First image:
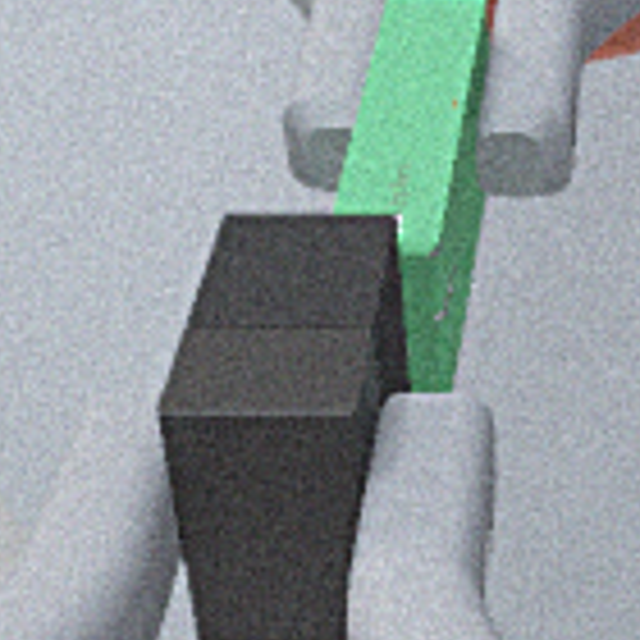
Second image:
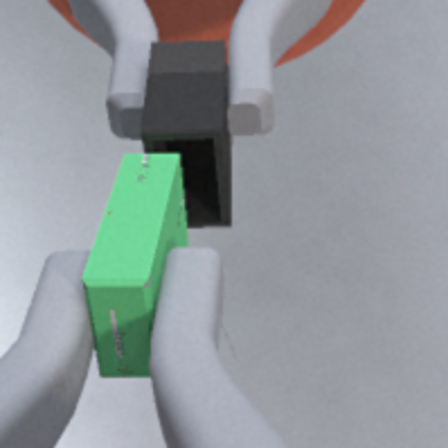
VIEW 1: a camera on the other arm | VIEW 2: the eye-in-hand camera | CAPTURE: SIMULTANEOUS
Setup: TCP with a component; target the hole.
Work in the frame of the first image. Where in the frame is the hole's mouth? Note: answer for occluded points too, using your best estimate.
(324, 327)
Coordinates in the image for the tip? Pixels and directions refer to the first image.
(390, 325)
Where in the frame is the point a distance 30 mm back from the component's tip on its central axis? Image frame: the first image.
(442, 80)
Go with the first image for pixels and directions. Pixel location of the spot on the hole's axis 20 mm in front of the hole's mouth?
(357, 190)
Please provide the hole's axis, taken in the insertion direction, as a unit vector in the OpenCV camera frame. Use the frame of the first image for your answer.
[0.00, 0.57, -0.82]
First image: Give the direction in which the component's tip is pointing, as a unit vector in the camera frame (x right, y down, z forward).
[-0.06, 0.71, -0.70]
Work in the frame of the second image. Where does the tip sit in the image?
(158, 197)
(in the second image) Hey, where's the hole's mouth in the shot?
(188, 183)
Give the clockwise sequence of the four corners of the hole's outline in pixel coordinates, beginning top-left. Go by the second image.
(151, 140), (213, 138), (221, 222), (164, 224)
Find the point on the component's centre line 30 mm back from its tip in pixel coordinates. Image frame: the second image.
(125, 323)
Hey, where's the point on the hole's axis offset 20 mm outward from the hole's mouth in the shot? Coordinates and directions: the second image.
(182, 279)
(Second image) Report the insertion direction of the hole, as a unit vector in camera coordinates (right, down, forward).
[-0.06, -0.69, 0.72]
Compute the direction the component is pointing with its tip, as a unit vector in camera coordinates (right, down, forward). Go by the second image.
[0.00, -0.55, 0.83]
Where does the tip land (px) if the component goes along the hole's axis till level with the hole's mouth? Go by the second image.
(158, 189)
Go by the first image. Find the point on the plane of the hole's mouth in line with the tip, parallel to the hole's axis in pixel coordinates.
(387, 339)
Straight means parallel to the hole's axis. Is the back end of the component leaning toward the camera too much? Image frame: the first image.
Yes
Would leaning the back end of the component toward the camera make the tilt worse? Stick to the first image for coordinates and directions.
Yes
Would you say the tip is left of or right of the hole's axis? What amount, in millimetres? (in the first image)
Right, 4.7 mm
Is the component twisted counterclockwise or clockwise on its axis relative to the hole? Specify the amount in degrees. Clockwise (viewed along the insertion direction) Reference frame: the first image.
Counterclockwise, 0.4°
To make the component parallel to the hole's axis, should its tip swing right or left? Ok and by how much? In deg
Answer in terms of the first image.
Right, 0.5°
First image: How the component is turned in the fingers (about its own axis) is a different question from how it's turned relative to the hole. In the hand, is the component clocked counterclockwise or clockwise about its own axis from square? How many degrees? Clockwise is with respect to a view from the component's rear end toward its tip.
Clockwise, 0.2°
